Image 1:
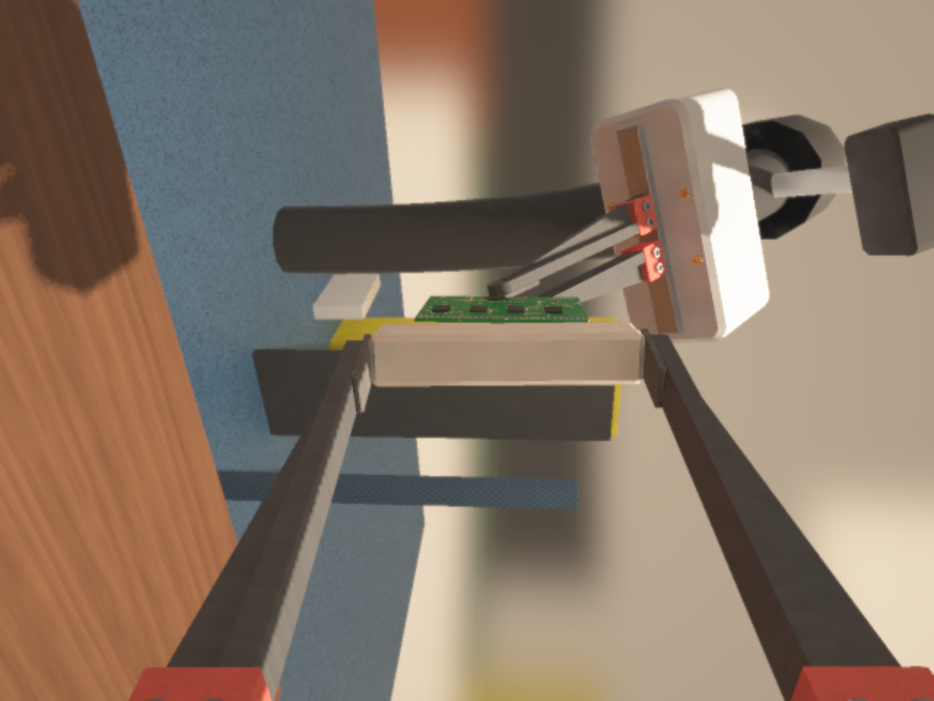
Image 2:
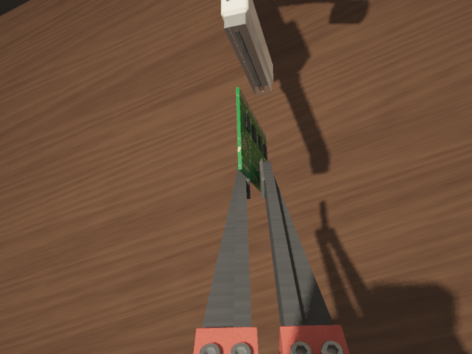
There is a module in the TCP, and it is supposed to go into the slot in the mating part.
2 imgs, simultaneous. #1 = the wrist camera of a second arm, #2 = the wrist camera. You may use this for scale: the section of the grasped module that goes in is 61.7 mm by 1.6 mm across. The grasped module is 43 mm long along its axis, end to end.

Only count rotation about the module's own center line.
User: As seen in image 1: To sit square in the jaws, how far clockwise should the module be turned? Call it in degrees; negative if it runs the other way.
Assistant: -15

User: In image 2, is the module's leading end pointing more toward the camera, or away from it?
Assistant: away

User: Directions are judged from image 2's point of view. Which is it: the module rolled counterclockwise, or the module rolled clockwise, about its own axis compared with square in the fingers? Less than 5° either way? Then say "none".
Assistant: counterclockwise

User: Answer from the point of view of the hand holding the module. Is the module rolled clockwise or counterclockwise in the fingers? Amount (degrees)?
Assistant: counterclockwise, 15°

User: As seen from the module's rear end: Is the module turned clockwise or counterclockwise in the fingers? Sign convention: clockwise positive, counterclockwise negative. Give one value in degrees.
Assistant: -15
